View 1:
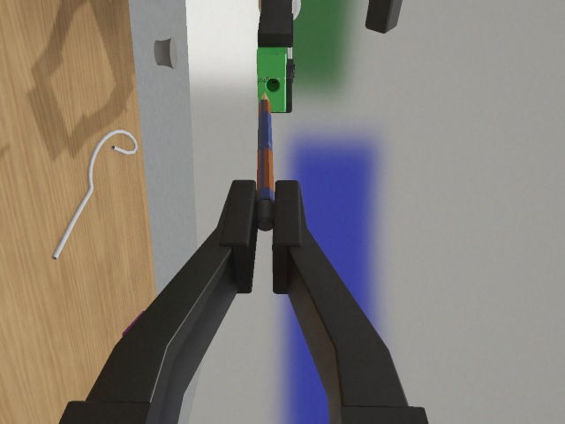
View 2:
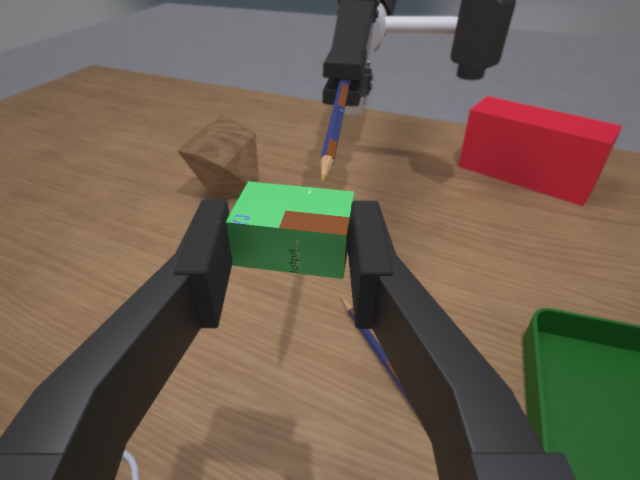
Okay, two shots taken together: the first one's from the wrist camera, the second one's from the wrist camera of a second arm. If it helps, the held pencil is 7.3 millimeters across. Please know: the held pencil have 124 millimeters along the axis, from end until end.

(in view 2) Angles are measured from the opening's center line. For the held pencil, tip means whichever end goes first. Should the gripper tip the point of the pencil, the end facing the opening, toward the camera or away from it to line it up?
Toward the camera
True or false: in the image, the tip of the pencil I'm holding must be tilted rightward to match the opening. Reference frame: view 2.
False
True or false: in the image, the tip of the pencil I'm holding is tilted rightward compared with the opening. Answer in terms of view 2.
True
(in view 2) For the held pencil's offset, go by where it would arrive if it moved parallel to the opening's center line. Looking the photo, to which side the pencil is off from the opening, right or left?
Right
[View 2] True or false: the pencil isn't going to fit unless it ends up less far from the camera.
True
